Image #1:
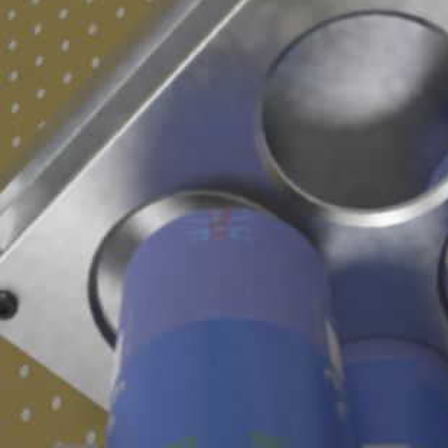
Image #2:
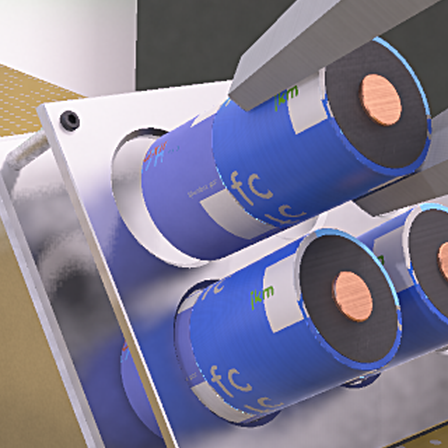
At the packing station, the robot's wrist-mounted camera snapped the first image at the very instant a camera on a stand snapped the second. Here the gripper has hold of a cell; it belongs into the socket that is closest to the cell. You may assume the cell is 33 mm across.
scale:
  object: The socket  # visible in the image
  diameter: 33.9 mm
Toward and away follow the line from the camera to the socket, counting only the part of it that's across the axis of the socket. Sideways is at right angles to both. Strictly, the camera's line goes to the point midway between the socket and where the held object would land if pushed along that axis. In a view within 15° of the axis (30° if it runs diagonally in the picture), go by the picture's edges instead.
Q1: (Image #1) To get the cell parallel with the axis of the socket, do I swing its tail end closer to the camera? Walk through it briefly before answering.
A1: If it were straight, the cell would be seen about 33° from end-on
It's seen about 37° from end-on
Its tail end leans 37 - 33 = 4° farther from the camera, so its tip points closer to the camera
=> yes

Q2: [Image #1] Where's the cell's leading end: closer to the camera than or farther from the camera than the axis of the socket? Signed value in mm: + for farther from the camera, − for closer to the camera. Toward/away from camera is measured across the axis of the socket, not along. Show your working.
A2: Image #1: tip at [225, 293], socket at [199, 291]
Image #2: tip at [194, 195], socket at [171, 196]
Let g be the gap along the axis, d the offset away from image #1's camera, and s the offset to the right in image #1
s ≈ 4.1 mm
In image #1 it looks 0.3 mm out along the axis: 0.54 g + 0.84 d - 0.02 s = 0.3
In image #2 it looks 5.0 mm out along the axis: 0.74 g - 0.6 d + 0.3 s = 5.0
Solving: g = 3.6 mm, d = -1.9 mm
=> -1.9

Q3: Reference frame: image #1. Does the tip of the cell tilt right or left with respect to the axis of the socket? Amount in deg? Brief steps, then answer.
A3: Tip at [225, 293]
30 mm back along its center line: [228, 432]
If it were straight, that would be at [226, 417]
The difference has a component of 2.5 px right
At about 7.4 px/mm, that's 2.5 / 7.4 = 0.3 mm
Its tail end leans asin(0.3 / 30) = 1° that way, so its tip points left
=> left, 1°
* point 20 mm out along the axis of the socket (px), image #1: [197, 366]
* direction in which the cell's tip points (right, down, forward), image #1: [-0.02, -0.40, 0.92]
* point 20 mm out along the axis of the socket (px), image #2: [225, 163]
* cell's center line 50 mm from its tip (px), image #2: [340, 120]
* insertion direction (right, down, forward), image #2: [-0.59, 0.37, 0.72]
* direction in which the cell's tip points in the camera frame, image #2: [-0.57, 0.31, 0.76]
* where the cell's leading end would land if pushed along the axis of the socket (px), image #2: [185, 201]
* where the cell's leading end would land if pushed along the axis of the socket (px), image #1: [225, 281]
